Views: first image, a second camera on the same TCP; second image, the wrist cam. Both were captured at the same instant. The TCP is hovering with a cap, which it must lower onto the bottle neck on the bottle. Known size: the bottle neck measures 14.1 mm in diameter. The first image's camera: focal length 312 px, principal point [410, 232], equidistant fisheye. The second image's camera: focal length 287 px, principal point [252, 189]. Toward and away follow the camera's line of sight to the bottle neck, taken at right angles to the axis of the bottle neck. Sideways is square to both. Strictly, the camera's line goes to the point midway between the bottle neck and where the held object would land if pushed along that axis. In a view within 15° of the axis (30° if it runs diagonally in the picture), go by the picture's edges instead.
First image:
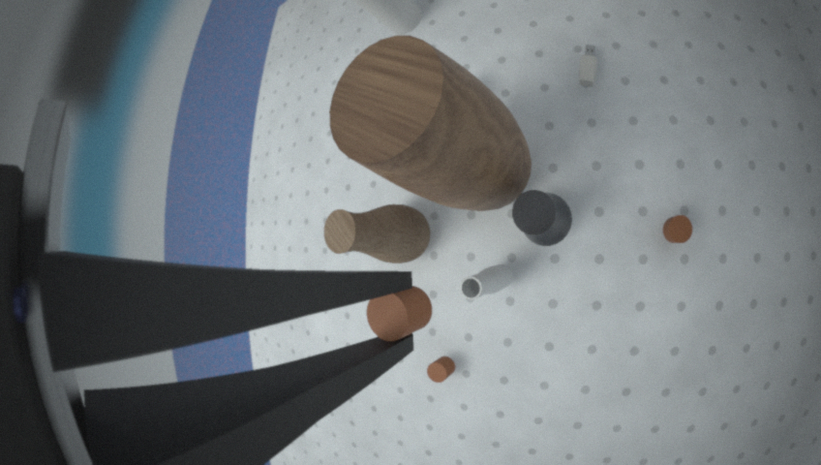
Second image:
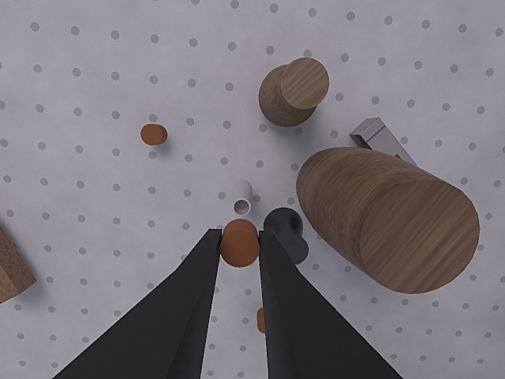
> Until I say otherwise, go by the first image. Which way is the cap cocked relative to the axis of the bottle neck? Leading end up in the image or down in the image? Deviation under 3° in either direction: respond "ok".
ok
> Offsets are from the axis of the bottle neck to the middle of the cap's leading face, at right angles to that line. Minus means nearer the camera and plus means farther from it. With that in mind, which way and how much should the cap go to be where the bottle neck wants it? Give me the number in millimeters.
-1 mm
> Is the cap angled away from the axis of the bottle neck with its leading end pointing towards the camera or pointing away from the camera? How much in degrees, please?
0°
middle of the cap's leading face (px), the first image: [412, 307]
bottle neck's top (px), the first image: [470, 288]
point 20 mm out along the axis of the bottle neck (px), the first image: [457, 293]
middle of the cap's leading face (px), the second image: [240, 235]
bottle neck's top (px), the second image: [241, 207]
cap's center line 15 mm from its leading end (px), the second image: [239, 246]
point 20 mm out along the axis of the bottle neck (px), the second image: [241, 214]
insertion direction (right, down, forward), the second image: [-0.03, -0.20, 0.98]
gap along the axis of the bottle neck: 63 mm
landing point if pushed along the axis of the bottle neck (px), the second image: [241, 205]
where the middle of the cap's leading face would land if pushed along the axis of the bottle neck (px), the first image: [468, 288]
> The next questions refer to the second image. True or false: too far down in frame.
False
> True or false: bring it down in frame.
True
